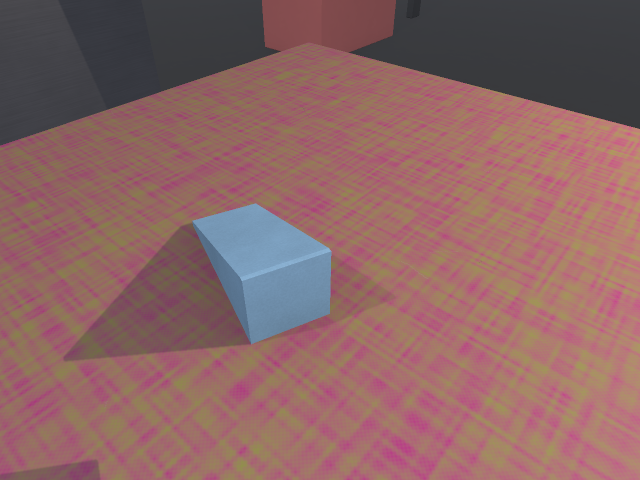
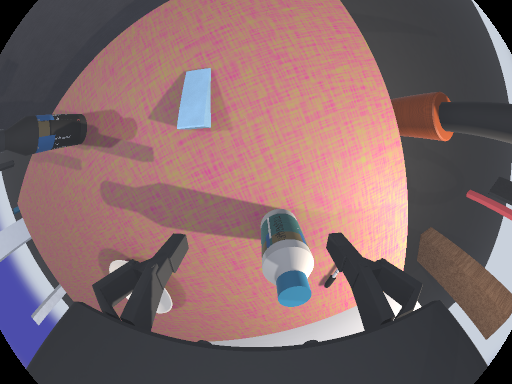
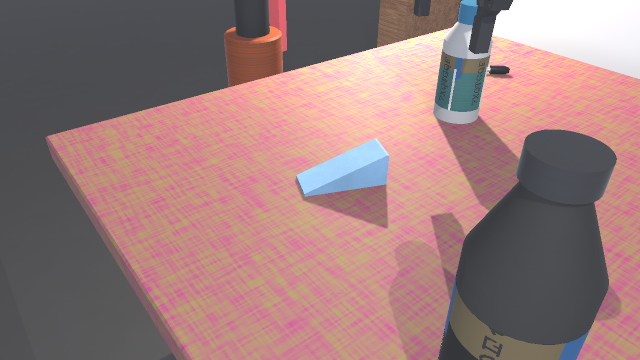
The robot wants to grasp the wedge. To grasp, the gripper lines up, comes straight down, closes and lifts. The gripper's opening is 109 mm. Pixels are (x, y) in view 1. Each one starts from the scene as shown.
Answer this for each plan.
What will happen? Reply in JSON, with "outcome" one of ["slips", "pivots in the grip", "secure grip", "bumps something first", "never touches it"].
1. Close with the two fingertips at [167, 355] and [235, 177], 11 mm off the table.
{"outcome": "slips"}
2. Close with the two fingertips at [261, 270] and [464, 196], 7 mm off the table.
{"outcome": "bumps something first"}
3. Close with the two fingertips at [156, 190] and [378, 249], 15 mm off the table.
{"outcome": "slips"}
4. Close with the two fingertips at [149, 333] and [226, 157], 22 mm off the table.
{"outcome": "never touches it"}
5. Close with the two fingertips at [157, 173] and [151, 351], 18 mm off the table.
{"outcome": "never touches it"}
